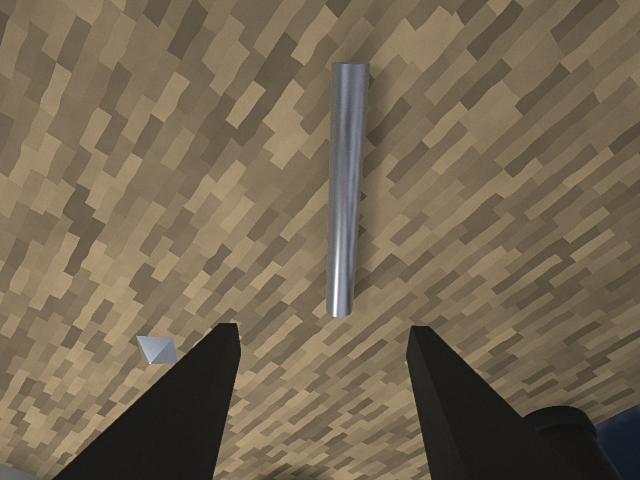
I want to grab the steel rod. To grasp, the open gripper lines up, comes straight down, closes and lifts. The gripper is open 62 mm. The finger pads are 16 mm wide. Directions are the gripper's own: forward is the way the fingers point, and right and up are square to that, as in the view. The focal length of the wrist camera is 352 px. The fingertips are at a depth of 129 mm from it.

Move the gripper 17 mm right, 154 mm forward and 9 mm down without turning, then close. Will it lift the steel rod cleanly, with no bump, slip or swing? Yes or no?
No

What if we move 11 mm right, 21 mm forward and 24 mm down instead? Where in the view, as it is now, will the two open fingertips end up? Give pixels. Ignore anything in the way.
(279, 341) and (416, 344)

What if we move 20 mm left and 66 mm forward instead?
(228, 245) and (344, 247)

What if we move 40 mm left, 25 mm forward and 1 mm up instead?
(157, 292) and (302, 294)

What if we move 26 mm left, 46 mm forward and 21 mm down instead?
(211, 300) and (332, 302)
